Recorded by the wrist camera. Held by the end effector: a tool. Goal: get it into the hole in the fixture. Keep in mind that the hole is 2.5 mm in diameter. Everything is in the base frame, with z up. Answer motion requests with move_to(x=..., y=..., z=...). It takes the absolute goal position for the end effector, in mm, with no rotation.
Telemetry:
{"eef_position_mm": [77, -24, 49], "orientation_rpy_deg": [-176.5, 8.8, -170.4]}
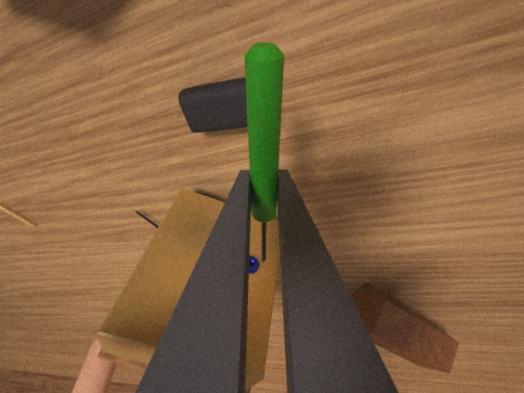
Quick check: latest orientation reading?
[-176.5, 8.8, -170.4]
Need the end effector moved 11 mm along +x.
move_to(x=88, y=-24, z=49)
